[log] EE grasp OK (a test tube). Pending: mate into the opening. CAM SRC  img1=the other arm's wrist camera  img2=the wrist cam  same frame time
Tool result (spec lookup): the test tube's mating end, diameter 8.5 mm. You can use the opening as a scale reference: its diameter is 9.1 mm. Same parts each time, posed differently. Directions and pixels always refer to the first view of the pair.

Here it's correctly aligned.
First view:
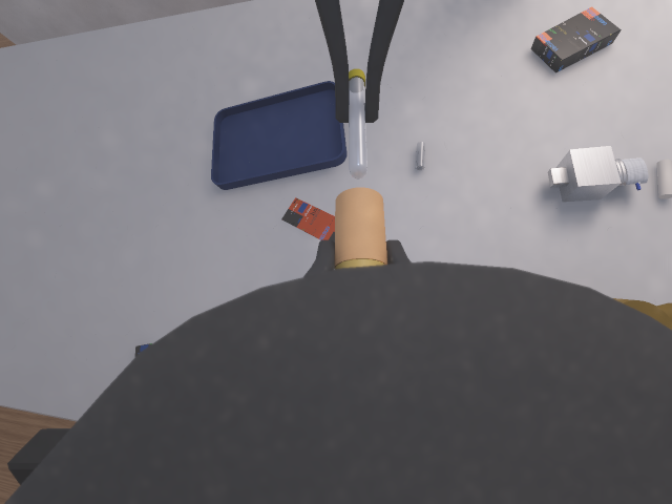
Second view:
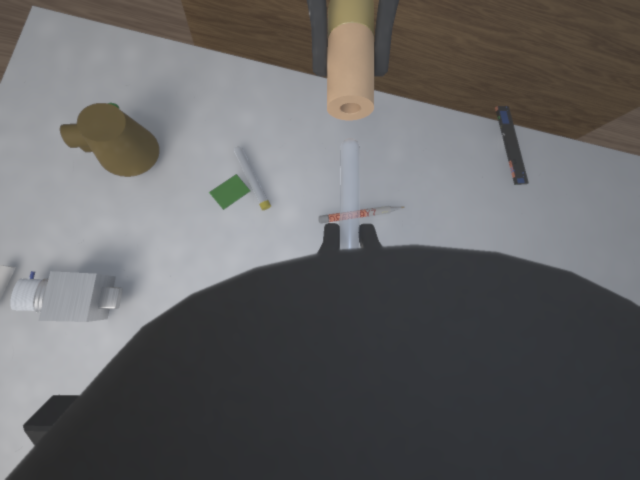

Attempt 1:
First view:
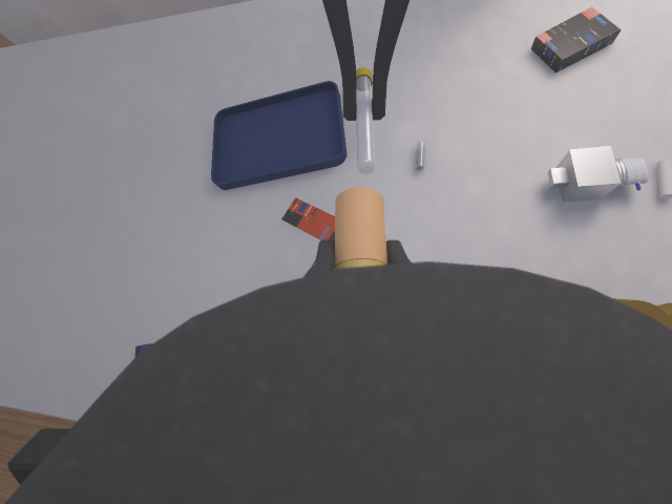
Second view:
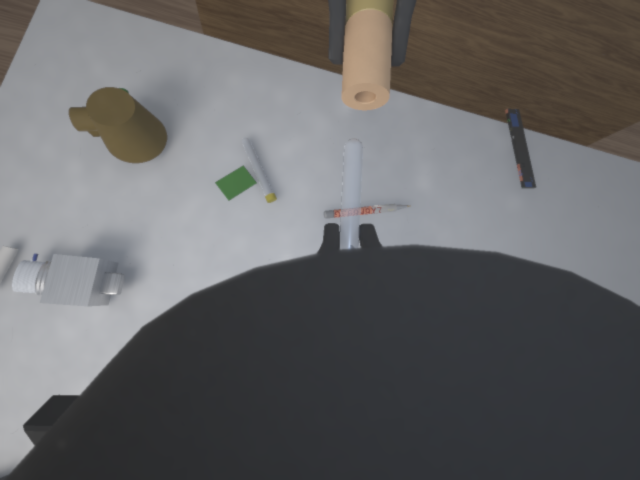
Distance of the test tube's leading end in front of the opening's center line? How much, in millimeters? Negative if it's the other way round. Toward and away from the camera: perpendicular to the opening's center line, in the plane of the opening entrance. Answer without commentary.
-2.4

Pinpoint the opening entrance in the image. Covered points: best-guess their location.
[359, 202]

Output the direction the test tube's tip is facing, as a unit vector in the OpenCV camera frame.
[0.00, 0.91, -0.42]

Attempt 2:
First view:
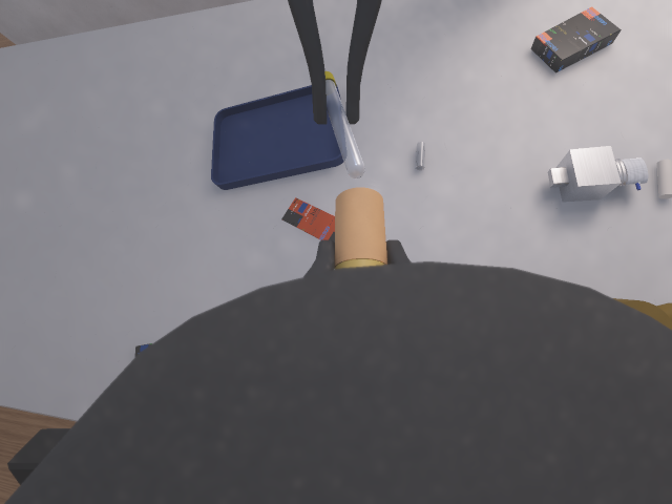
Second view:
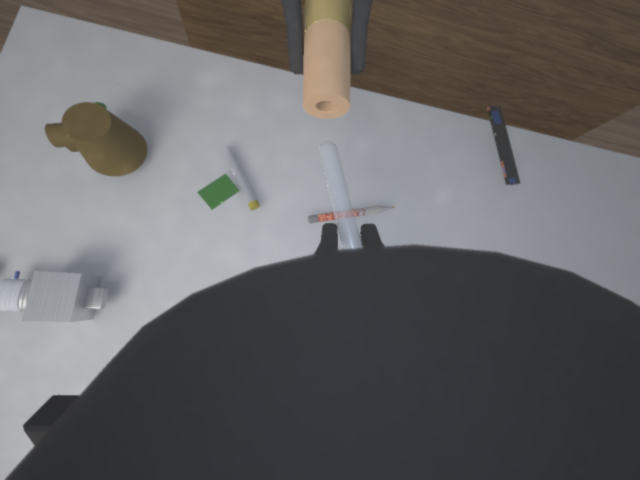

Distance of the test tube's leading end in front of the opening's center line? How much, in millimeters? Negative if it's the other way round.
-1.6

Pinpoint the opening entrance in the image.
[359, 202]

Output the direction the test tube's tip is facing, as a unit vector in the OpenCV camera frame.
[0.25, 0.88, -0.40]

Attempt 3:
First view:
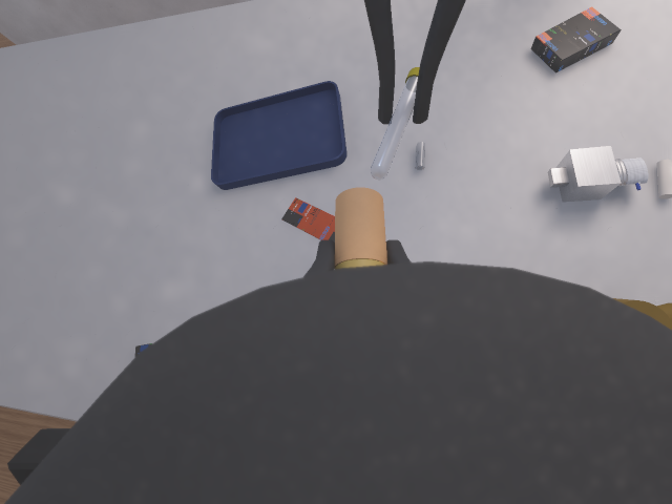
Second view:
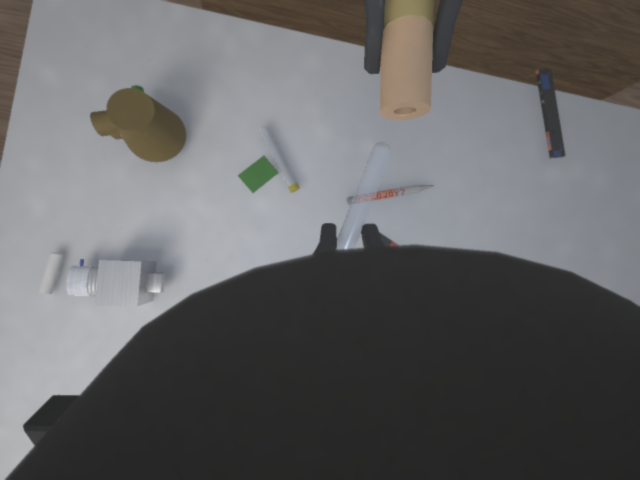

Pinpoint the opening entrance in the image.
[359, 202]

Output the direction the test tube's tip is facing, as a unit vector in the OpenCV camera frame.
[-0.35, 0.87, -0.34]

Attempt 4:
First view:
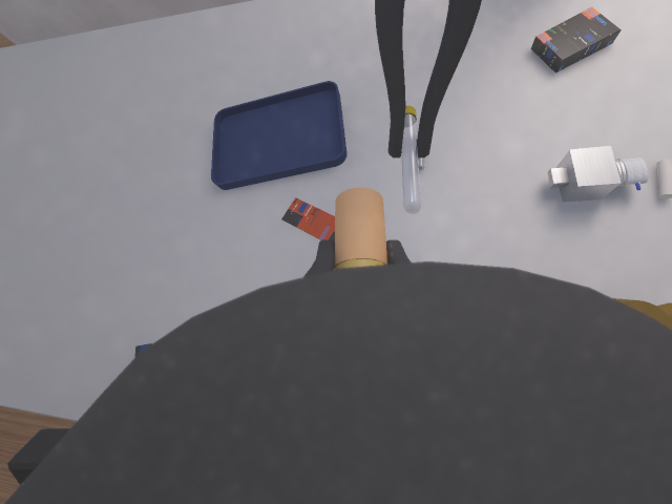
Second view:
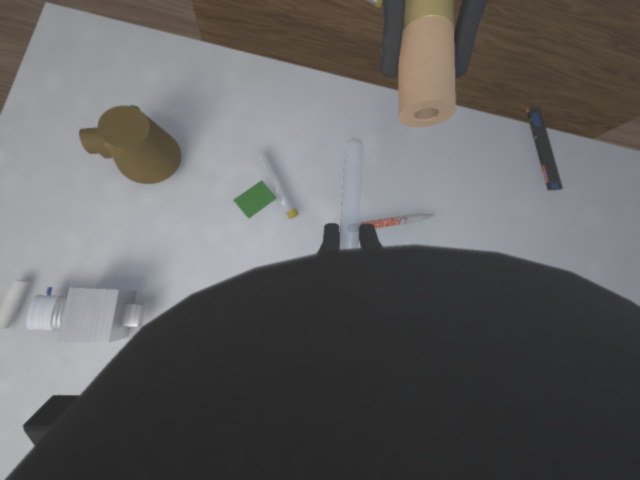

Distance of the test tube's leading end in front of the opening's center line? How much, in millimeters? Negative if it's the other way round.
-18.5

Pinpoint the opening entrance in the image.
[359, 202]

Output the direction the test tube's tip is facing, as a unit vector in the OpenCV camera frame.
[-0.05, 0.90, -0.43]
